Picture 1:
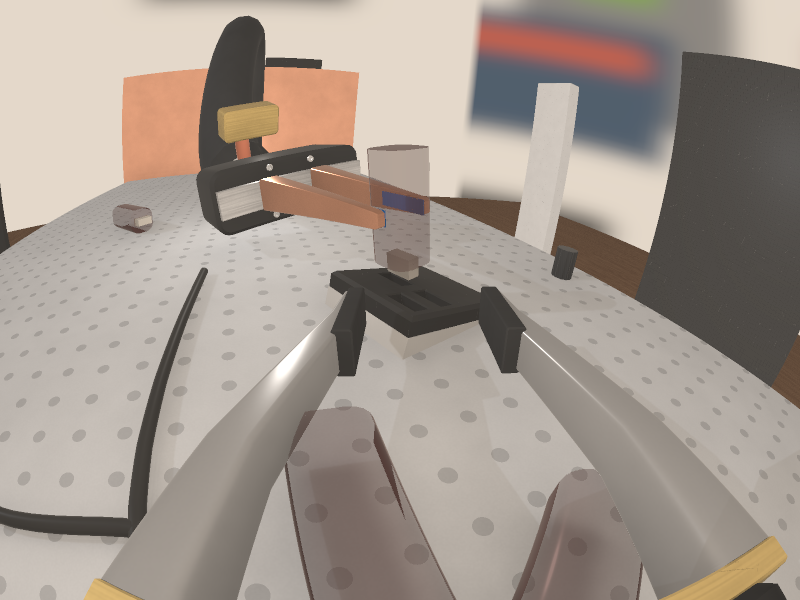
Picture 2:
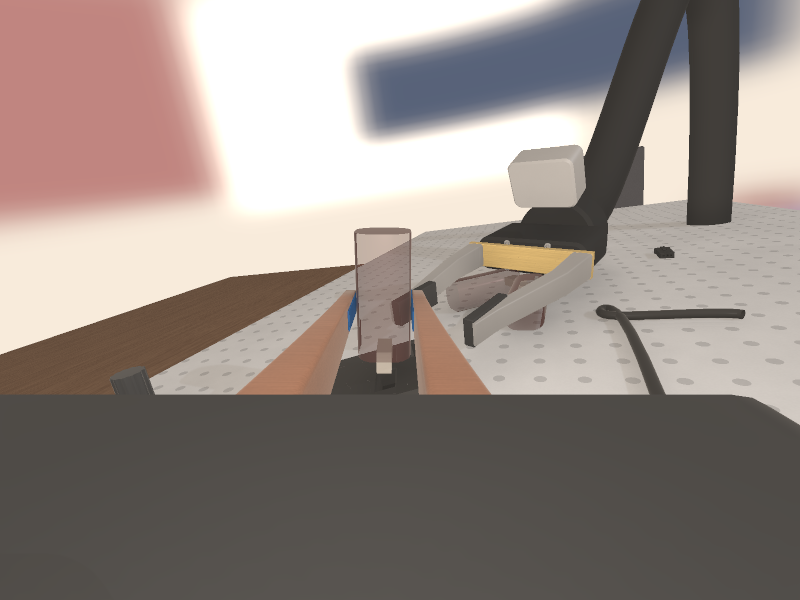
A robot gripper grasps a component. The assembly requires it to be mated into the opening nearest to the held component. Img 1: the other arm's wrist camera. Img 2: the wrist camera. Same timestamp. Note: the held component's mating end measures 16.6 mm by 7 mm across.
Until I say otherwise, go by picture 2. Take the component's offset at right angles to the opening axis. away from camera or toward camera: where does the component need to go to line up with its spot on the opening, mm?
toward camera, 5 mm
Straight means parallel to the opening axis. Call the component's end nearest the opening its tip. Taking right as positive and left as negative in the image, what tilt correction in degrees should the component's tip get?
16°
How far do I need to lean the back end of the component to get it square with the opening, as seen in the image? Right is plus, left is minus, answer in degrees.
-16°
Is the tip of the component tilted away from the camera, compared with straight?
Yes
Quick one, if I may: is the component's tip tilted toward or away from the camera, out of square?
Away
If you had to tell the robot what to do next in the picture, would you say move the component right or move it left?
I'd say move it left.
